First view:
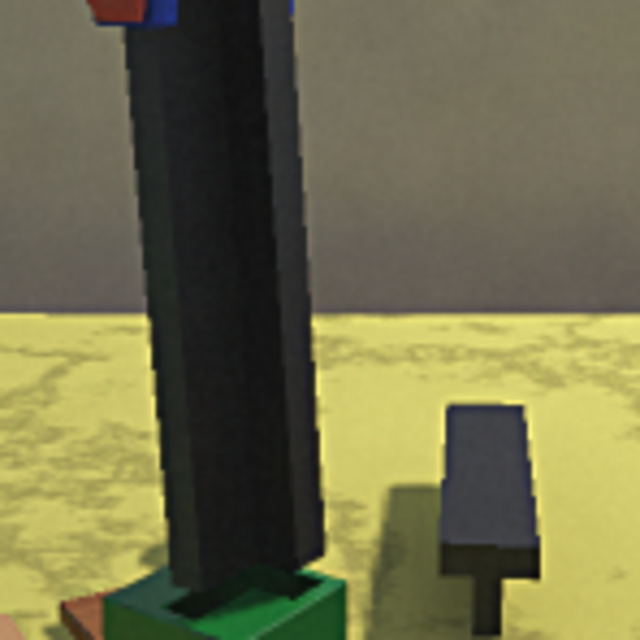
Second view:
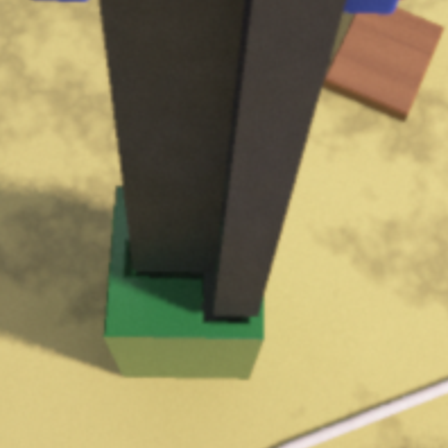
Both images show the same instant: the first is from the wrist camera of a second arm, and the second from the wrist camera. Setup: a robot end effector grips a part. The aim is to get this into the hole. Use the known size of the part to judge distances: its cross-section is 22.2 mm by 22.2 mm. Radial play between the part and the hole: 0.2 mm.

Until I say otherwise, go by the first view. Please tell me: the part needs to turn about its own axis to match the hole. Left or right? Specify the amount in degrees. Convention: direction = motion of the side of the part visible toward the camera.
1° left
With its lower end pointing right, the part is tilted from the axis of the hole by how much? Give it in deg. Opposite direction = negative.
3
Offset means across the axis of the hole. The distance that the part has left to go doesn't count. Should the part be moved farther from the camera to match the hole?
No
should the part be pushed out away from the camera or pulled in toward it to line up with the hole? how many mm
pulled in toward the camera, 1 mm
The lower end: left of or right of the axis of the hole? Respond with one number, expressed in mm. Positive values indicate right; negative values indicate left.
1
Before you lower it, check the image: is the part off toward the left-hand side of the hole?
No
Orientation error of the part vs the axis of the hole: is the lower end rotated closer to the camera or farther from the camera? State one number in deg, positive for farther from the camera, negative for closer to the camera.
-4
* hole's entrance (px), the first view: [225, 587]
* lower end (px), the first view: [231, 565]
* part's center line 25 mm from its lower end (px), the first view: [219, 415]
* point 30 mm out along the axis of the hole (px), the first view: [221, 409]
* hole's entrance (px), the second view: [187, 260]
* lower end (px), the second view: [196, 255]
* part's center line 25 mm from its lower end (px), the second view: [199, 199]
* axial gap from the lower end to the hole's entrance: 3 mm
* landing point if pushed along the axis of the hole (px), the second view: [196, 259]
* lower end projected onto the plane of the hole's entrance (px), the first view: [231, 584]
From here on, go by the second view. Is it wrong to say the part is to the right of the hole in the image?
No
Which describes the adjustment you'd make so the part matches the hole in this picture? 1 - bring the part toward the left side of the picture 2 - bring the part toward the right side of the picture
1
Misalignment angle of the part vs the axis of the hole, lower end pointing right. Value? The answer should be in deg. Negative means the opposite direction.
-1
